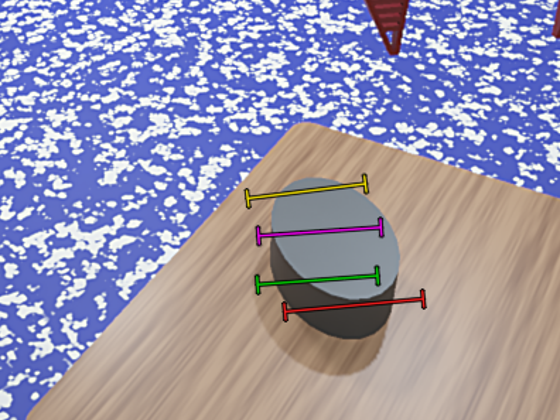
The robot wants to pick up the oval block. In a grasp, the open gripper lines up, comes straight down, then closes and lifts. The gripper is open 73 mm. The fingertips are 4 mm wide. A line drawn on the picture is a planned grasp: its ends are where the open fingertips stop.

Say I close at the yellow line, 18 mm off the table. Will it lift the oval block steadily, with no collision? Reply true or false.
false
